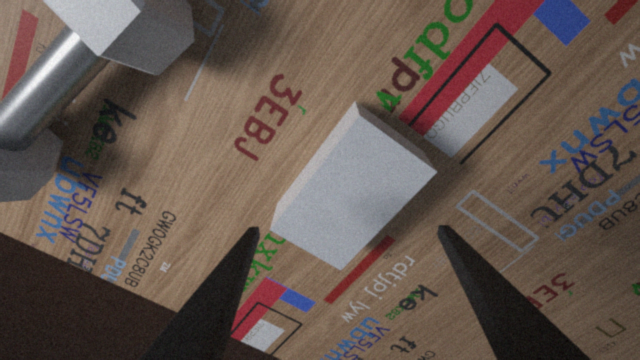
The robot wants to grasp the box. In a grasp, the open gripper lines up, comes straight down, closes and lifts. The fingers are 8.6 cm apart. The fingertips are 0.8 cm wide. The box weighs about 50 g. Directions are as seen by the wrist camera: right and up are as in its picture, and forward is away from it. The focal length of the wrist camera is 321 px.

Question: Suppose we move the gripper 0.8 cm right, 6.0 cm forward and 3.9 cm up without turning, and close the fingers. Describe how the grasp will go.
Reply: A finger hits the box on the way in.

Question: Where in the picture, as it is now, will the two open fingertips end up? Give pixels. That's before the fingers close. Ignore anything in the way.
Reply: (287, 160) and (416, 158)

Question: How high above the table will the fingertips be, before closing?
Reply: 1.3 cm
